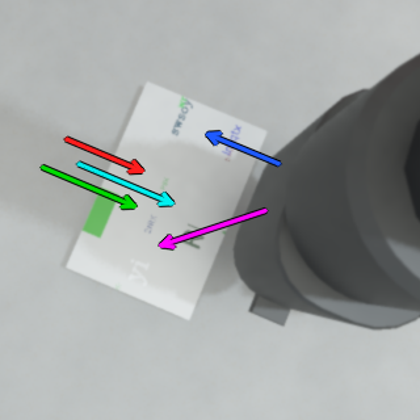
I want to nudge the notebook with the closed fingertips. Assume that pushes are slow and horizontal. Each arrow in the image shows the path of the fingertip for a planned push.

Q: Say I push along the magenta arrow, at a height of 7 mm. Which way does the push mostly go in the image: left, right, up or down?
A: left

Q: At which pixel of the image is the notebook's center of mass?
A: [167, 200]

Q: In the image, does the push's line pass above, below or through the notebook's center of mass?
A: Below it

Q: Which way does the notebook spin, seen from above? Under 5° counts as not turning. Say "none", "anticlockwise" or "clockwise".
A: clockwise
